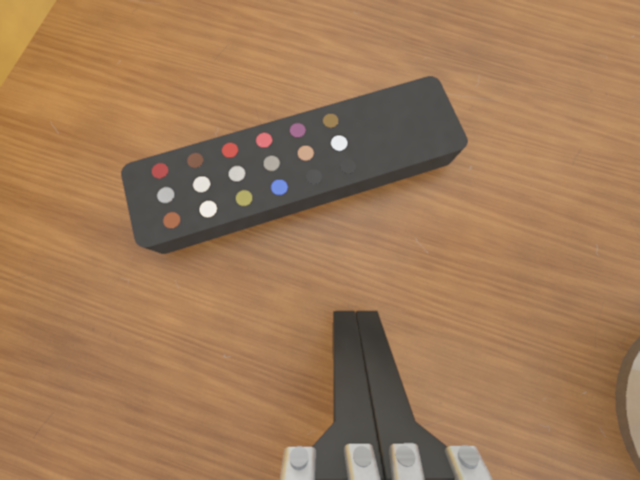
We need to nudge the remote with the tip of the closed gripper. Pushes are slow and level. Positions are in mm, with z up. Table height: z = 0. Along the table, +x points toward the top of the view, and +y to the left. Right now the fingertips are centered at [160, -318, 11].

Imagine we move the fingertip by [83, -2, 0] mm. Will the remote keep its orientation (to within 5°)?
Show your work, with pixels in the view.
The push goes from [355, 319] to [355, 139].
In the view, it goes mostly up.
The center of mass is at [298, 164].
The push's line passes right of the center of mass.
Pushing up, right of the center of mass, turns it counterclockwise.
Answer: No.
